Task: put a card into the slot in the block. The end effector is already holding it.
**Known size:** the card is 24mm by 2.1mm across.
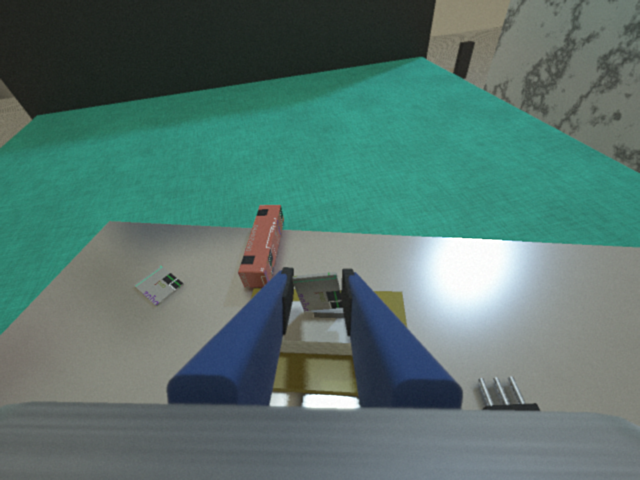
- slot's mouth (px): [334, 315]
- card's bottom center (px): [323, 308]
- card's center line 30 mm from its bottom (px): [314, 277]
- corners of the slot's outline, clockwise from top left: [313, 312], [355, 313], [356, 318], [312, 317]
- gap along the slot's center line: 2.3 mm
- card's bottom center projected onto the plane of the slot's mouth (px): [323, 310]
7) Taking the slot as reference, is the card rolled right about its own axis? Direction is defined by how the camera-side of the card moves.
yes
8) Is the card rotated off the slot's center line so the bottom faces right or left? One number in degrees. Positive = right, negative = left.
6
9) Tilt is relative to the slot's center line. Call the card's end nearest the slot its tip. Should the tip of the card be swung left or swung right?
It should be swung left.
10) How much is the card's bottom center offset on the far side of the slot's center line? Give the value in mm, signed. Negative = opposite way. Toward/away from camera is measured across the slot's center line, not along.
4.1
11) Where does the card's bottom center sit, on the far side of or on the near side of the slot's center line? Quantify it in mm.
far side, 4.1 mm
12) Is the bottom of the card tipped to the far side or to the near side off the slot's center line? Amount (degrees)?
near side, 1°
